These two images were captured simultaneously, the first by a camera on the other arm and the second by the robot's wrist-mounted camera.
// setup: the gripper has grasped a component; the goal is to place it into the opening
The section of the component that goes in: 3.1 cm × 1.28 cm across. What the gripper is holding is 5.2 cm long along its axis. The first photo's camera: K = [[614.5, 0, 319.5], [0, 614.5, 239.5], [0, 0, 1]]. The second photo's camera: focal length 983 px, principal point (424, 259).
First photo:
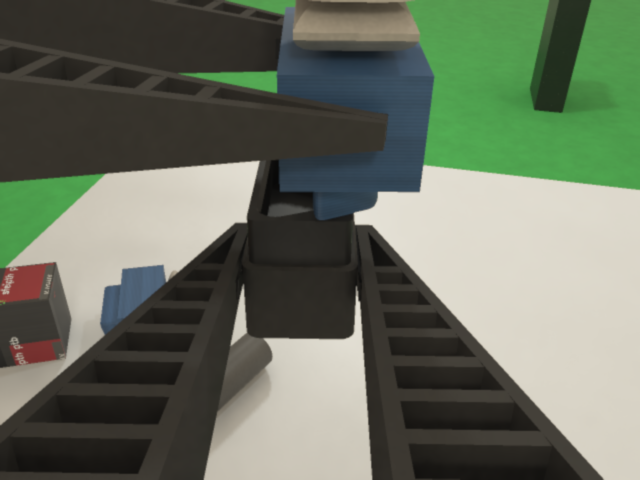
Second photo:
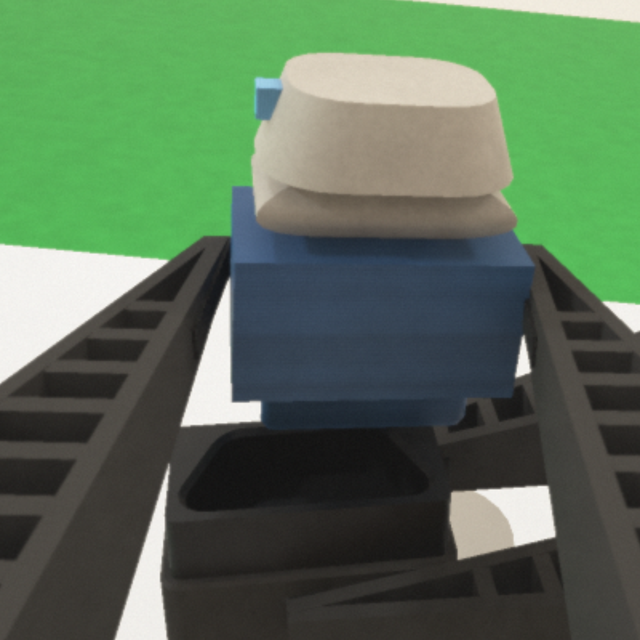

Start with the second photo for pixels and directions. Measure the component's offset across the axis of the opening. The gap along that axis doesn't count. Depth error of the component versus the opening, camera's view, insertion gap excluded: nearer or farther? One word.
farther
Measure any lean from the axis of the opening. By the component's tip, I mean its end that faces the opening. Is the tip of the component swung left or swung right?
It's swung left.
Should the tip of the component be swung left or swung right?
It should be swung right.
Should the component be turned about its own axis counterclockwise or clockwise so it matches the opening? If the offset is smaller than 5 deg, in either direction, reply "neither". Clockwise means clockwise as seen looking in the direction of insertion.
neither
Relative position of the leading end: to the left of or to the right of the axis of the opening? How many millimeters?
right, 7.9 mm
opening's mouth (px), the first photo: (302, 178)
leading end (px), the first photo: (343, 182)
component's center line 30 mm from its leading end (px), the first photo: (349, 41)
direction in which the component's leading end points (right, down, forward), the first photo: [-0.01, 0.82, 0.58]
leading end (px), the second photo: (359, 403)
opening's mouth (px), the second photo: (307, 461)
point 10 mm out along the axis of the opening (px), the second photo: (306, 405)
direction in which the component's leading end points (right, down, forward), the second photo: [-0.11, 0.89, 0.44]
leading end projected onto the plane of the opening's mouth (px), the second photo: (359, 421)
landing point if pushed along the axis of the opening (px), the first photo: (343, 195)
